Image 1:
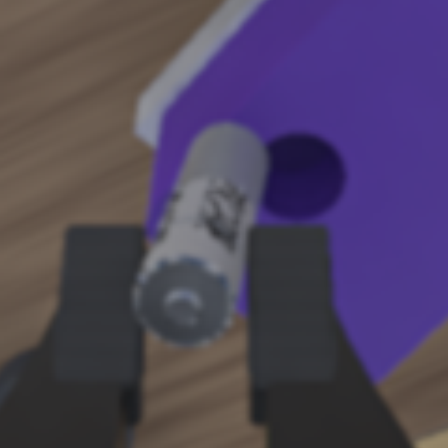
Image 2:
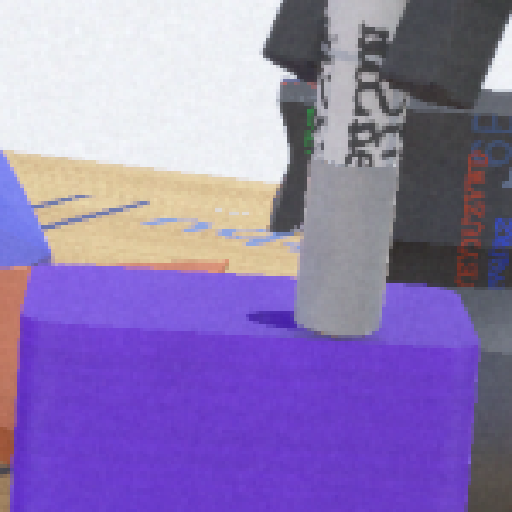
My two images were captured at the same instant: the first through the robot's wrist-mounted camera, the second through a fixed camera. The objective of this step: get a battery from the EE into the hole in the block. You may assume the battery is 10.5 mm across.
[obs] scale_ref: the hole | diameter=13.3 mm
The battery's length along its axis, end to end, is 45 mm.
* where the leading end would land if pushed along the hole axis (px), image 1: (228, 156)
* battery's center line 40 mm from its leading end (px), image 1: (189, 287)
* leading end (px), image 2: (336, 324)
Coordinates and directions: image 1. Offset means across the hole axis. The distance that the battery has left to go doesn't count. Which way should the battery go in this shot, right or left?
It should go right.
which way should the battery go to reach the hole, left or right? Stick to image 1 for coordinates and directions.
right
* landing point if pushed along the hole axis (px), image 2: (335, 335)
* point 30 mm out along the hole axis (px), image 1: (311, 281)
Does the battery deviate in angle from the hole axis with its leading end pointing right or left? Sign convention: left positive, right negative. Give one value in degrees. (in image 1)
-5.8
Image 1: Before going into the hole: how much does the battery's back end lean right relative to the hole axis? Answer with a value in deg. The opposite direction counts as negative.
-5.8
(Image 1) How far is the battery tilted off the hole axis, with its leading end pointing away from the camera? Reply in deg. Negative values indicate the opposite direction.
3.5
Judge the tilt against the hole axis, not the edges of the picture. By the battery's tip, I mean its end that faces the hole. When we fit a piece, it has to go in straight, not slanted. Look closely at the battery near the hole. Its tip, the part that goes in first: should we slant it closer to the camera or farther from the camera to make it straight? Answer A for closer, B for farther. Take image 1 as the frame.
A
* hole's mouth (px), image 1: (297, 177)
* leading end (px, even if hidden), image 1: (228, 160)
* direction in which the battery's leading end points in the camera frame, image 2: [-0.06, 0.95, 0.31]
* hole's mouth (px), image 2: (300, 320)
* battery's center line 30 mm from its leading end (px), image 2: (364, 81)
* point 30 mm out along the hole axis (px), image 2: (318, 77)
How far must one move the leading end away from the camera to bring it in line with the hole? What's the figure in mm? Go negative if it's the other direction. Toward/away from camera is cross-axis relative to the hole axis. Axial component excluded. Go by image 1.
4
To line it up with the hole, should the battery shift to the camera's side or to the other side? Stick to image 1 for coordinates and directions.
the other side
